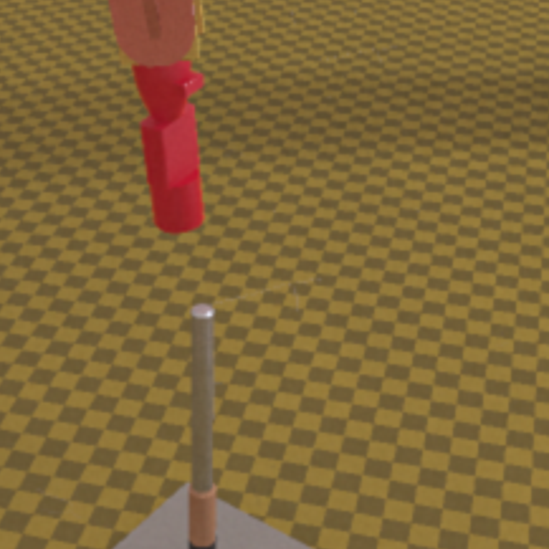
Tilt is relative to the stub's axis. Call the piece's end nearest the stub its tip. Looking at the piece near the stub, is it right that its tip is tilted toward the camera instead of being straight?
No
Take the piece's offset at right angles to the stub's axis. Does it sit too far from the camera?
Yes.
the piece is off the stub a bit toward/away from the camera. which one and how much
away, 46.4 mm
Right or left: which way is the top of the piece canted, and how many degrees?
Left, 4.8 degrees
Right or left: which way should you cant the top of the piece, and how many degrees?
Right, 4.8 degrees
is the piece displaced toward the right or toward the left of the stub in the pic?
toward the left
